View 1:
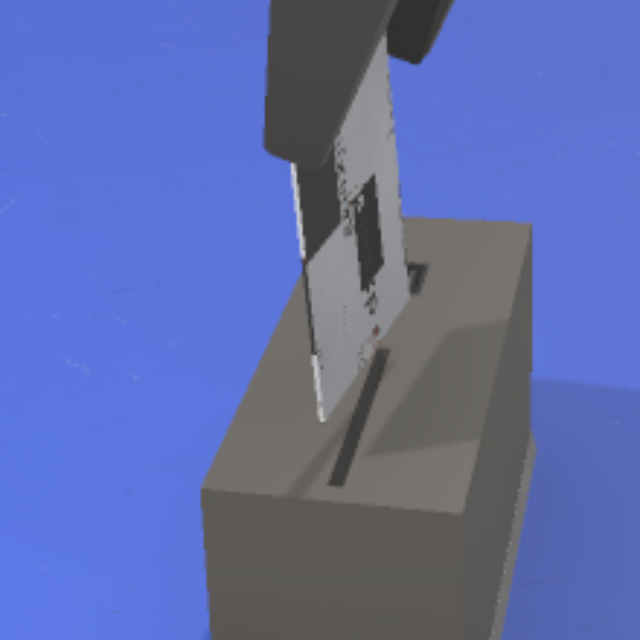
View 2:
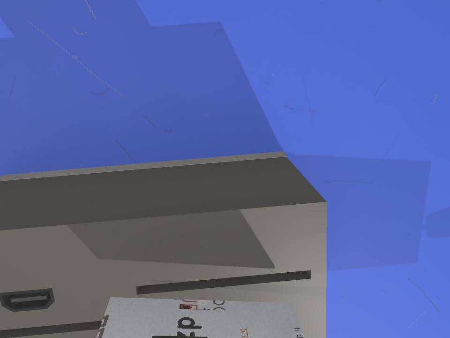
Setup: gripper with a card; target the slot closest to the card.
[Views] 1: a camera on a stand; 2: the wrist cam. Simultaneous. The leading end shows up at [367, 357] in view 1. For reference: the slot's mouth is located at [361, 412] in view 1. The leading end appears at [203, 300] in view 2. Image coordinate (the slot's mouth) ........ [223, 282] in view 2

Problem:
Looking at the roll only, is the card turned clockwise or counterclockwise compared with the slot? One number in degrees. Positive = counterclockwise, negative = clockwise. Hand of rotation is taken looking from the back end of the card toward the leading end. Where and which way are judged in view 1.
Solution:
-9

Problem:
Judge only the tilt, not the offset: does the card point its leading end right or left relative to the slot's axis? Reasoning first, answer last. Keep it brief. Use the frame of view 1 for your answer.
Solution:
Leading end at [367, 357]
50 mm back along its center line: [344, 130]
If it were straight, that would be at [360, 129]
The difference has a component of 15.9 px left
At about 5.2 px/mm, that's 15.9 / 5.2 = 3.1 mm
Its back end leans asin(3.1 / 50) = 4° that way, so its leading end points right
Answer: right

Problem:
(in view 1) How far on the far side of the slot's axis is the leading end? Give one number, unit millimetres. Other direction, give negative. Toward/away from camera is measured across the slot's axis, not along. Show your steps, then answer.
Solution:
View 1: leading end at [367, 357], slot at [361, 412]
View 2: leading end at [203, 300], slot at [223, 282]
Let g be the gap along the axis, d the offset away from view 1's camera, and s the offset to the right in view 1
s ≈ 1.6 mm
In view 1 it looks 11.2 mm out along the axis: 0.87 g + 0.5 d = 11.2
In view 2 it looks -6.6 mm across the axis (right is positive): -0.98 d - 0.18 s = -6.6
Solving: g = 9.2 mm, d = 6.4 mm
Answer: +6.4
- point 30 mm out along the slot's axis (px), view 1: [356, 280]
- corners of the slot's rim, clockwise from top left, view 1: [377, 347], [391, 348], [343, 487], [327, 485]
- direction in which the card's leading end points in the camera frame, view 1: [0.15, 0.92, 0.37]
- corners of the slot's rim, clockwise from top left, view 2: [135, 286], [310, 270], [310, 278], [136, 294]
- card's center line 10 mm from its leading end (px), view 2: [203, 324]
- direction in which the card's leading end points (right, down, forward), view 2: [-0.05, -0.34, 0.94]
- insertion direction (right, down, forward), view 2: [-0.05, -0.28, 0.96]
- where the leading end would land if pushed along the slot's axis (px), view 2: [203, 283]
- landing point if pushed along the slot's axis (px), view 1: [368, 397]

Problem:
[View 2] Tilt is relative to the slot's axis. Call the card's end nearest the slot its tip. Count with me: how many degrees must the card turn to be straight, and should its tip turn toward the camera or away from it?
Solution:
3 degrees, away from the camera.
